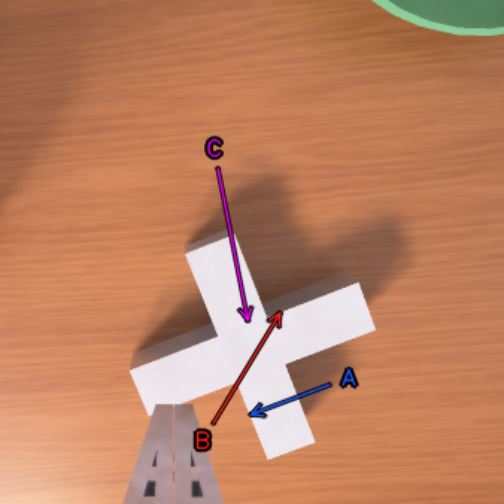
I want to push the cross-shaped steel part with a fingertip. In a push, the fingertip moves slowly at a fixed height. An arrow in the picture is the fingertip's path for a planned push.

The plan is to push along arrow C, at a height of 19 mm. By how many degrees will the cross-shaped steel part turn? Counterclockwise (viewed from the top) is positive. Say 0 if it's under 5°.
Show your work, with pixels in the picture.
The push goes from [217, 168] to [247, 320].
In the picture, it goes mostly down.
The center of mass is at [248, 342].
The push's line passes through the center of mass.
Pushing down, through the center of mass, slides it with almost no turn.
Answer: 0
